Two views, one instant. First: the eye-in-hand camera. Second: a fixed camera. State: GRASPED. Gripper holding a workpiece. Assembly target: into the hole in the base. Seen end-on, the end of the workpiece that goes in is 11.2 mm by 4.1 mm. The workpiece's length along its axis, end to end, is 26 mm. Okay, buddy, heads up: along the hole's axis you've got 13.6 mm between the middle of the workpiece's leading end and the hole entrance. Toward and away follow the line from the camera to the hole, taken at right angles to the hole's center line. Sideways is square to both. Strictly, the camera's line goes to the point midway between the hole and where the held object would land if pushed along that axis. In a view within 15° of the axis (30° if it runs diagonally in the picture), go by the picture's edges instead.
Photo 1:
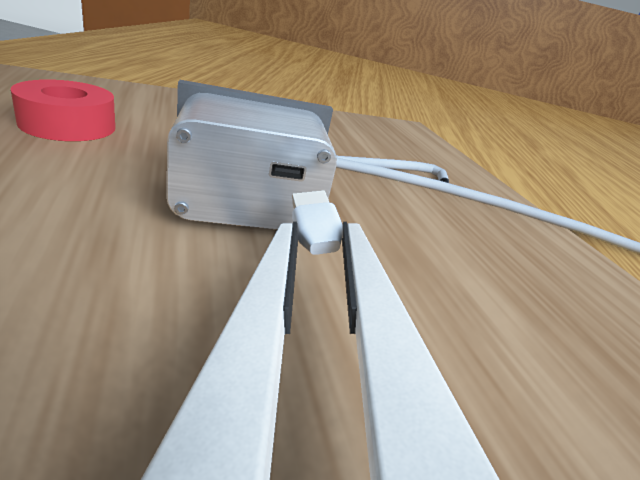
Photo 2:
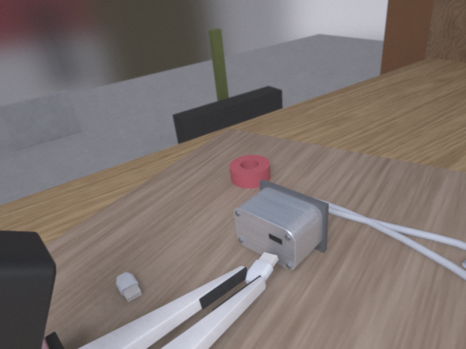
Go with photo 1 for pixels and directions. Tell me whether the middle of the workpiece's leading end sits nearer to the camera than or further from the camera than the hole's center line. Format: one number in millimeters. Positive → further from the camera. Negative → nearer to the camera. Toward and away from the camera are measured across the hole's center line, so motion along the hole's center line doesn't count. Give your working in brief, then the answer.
Photo 1: tip at x=308, y=196, hole at x=287, y=171
Photo 2: tip at x=271, y=255, hole at x=275, y=239
Let g be the gap along the axis, d the offset away from photo 1's camera, and s the offset to the right in photo 1
s ≈ 5.4 mm
In photo 1 it looks 9.3 mm out along the axis: 0.4 g + 0.91 d - 0.04 s = 9.3
In photo 2 it looks 9.8 mm out along the axis: 0.81 g + 0.32 d - 0.49 s = 9.8
Solving: g = 13.6 mm, d = 4.5 mm
So: 4.5
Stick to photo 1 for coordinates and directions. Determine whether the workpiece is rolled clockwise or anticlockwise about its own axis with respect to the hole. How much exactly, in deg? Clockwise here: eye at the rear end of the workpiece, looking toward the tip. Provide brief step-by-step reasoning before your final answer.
Across its tip, its midline runs from x=292, y=198 to x=324, y=195
Matched to the hole, that would run from x=292, y=195 to x=324, y=197
So it's rolled about 12° anticlockwise
So: Anticlockwise, 12°
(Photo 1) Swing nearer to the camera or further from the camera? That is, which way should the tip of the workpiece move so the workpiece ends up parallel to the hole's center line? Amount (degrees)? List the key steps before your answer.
If it were straight, the workpiece would be seen about 28° from end-on
It's seen about 37° from end-on
Its rear end leans 37 - 28 = 9° further from the camera, so its tip points nearer to the camera
So: Further, 9°
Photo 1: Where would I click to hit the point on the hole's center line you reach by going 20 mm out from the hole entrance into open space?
x=291, y=197
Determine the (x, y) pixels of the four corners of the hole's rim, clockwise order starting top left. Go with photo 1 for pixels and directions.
x=272, y=163, x=304, y=168, x=302, y=179, x=270, y=175
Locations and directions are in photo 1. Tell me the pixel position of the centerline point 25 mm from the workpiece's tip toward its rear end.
x=324, y=245
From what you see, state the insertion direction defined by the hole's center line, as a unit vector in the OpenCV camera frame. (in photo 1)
[-0.13, -0.54, 0.83]
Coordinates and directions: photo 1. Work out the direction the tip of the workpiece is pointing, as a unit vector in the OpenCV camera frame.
[-0.21, -0.65, 0.73]
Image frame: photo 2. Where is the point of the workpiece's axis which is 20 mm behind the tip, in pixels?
x=256, y=276
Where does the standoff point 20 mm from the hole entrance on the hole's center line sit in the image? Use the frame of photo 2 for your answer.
x=258, y=254
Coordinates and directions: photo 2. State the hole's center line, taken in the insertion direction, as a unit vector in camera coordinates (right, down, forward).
[0.68, -0.43, 0.60]
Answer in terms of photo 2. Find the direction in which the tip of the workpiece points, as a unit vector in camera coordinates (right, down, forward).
[0.57, -0.56, 0.60]
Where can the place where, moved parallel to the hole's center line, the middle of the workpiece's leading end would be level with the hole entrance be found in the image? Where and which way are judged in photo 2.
x=282, y=245
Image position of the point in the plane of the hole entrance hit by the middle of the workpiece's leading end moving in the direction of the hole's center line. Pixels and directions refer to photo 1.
x=304, y=179
